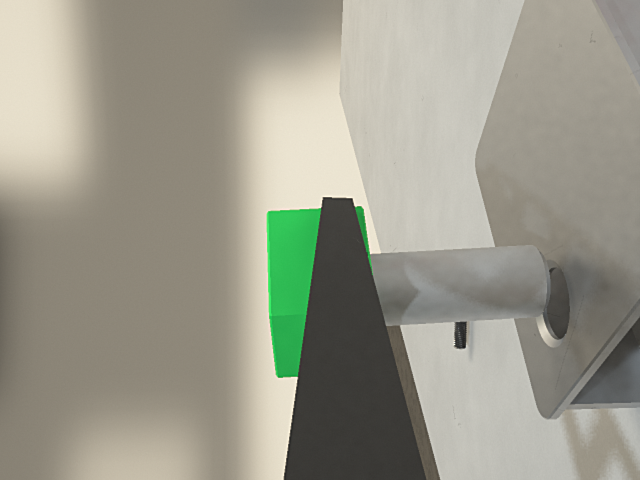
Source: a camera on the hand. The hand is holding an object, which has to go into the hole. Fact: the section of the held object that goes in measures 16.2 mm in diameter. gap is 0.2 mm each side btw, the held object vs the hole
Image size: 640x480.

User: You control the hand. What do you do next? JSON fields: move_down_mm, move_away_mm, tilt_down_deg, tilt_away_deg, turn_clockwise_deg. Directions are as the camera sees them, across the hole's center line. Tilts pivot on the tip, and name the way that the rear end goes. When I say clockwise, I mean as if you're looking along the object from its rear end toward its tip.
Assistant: {"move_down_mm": 5.2, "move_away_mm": 2.8, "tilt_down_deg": -2, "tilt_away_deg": -2, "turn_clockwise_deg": 0}
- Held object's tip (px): (539, 280)
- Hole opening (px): (550, 303)
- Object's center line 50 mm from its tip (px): (316, 293)
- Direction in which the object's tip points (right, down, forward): [1.00, -0.05, 0.04]
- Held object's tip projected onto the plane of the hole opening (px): (554, 280)
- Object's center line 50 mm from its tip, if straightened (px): (316, 283)
